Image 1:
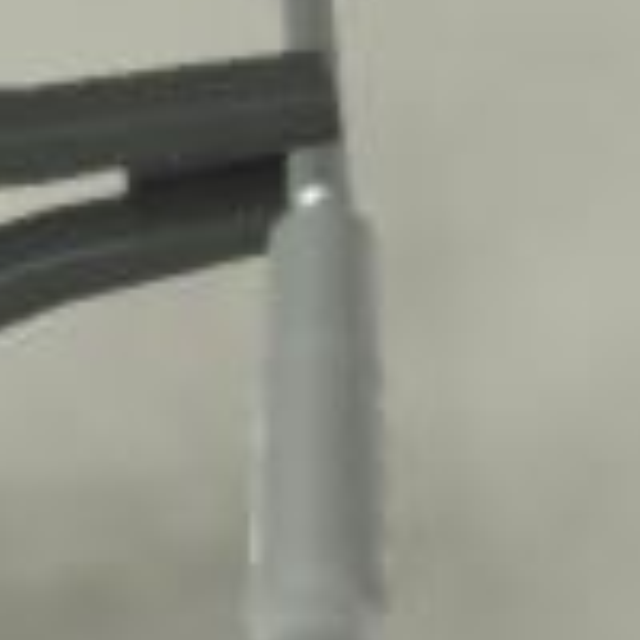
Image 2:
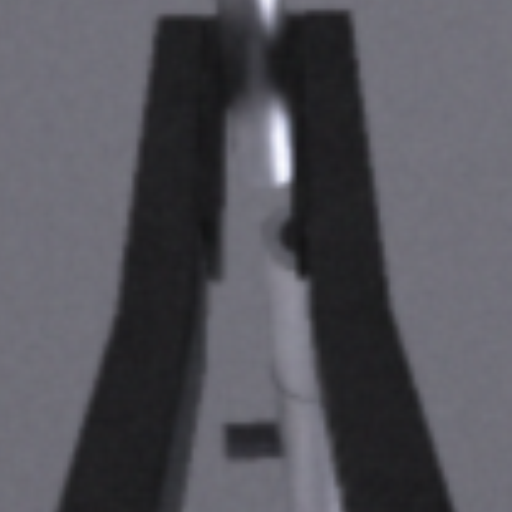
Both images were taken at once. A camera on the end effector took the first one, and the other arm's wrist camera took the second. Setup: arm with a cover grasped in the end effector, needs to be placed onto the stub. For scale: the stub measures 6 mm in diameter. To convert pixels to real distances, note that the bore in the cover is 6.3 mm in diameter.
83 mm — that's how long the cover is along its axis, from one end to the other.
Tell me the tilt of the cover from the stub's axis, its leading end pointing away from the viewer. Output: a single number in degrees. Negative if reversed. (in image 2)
3.0
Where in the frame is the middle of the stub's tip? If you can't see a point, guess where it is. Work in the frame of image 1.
[321, 217]
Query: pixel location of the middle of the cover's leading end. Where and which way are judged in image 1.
[323, 245]
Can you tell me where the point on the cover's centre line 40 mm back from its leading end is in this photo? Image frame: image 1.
[318, 552]
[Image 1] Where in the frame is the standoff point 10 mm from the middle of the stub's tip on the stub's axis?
[326, 279]
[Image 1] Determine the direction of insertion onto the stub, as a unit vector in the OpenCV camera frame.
[-0.07, -0.74, 0.67]
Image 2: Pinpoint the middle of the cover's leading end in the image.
[310, 233]
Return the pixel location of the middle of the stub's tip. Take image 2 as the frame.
[266, 167]
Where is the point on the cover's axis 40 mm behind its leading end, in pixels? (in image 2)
[329, 474]
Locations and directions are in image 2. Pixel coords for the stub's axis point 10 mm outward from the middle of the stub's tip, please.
[273, 238]
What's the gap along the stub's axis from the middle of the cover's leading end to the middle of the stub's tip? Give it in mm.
9.7 mm
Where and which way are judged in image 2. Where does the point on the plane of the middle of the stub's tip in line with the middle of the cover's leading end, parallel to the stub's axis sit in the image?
[305, 165]
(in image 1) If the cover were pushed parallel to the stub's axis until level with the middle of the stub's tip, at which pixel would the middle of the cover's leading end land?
[319, 186]
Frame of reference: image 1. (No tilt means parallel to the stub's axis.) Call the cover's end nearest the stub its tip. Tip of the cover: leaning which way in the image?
Right
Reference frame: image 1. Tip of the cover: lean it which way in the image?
Left
